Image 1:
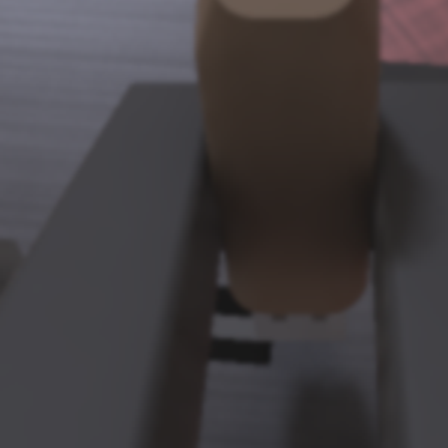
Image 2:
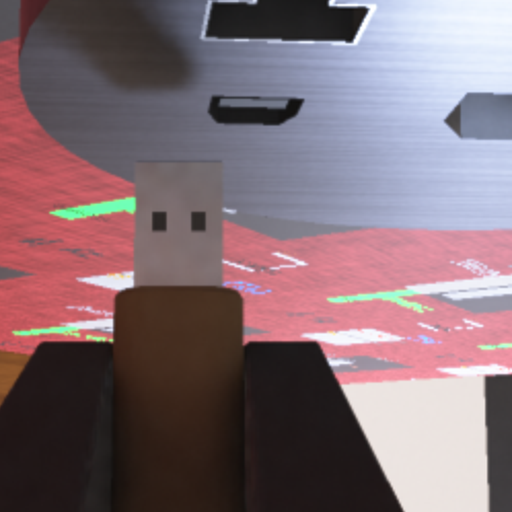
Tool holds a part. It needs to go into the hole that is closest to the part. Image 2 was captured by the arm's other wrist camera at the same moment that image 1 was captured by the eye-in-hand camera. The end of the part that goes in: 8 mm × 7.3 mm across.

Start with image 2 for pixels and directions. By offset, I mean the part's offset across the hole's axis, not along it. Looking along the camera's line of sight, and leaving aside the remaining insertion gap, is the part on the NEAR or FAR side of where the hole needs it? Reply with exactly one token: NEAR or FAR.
NEAR
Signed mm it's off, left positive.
7 mm
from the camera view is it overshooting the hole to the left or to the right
to the left
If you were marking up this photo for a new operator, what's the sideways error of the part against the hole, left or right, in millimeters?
Left, 7 mm
